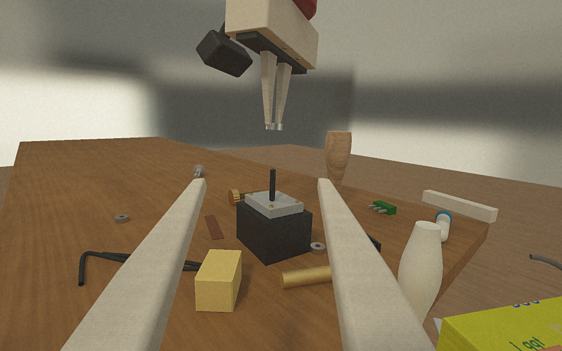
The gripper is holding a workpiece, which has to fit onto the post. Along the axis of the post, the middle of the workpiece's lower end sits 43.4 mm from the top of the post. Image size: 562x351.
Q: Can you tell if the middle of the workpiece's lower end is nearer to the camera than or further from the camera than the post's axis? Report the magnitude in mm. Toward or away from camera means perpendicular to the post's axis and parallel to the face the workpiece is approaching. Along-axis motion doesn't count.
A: Hard to tell from this view: probably between 4 mm nearer and 18 mm further. A closer look or another angle would help.

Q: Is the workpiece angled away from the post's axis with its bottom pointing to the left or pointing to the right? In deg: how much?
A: 2° left

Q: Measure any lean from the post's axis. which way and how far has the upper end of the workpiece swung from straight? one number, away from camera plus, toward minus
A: +6°

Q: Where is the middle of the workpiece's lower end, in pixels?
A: (274, 130)

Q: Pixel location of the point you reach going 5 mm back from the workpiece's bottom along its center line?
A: (274, 125)

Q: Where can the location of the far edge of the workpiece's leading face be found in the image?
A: (274, 130)

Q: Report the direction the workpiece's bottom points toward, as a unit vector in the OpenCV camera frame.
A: [-0.07, 0.99, 0.13]

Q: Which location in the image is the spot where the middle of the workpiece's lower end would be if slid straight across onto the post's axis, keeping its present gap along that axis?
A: (274, 130)

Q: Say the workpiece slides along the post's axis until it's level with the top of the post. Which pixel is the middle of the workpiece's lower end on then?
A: (272, 168)

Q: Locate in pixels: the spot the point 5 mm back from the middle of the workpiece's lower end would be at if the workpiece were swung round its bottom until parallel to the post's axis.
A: (274, 125)
